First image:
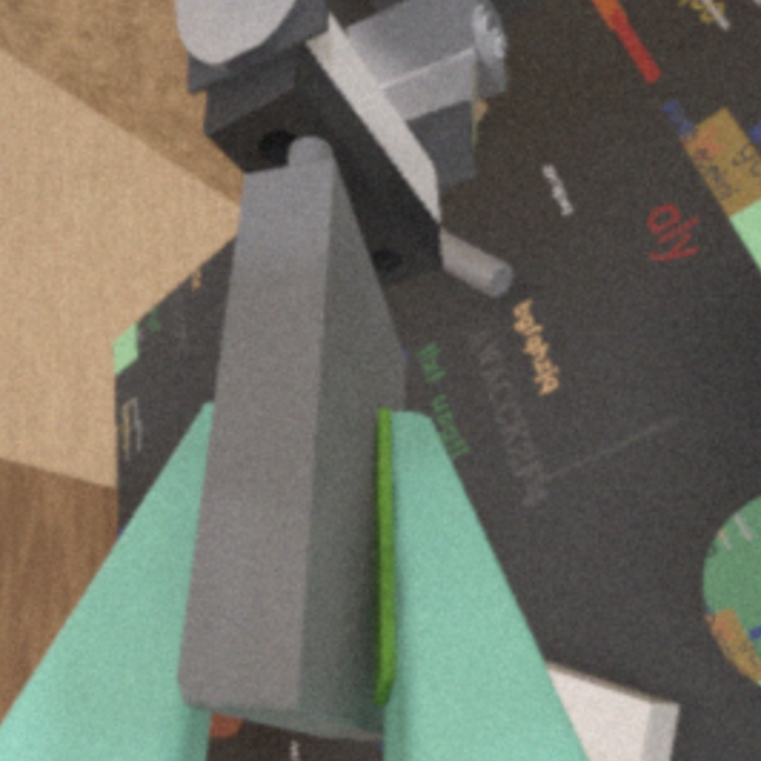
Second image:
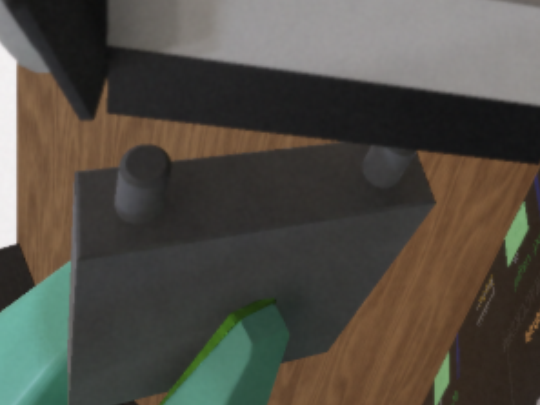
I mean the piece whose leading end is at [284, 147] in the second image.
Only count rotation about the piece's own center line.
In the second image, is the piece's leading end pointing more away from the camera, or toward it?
Toward

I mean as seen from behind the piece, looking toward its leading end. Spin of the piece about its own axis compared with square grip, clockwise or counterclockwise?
Counterclockwise

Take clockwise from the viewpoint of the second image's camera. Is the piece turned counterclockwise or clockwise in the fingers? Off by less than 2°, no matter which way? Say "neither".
Clockwise

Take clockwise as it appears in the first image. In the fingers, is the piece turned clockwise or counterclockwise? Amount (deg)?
18° counterclockwise

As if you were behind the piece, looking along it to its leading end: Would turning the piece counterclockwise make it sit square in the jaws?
No
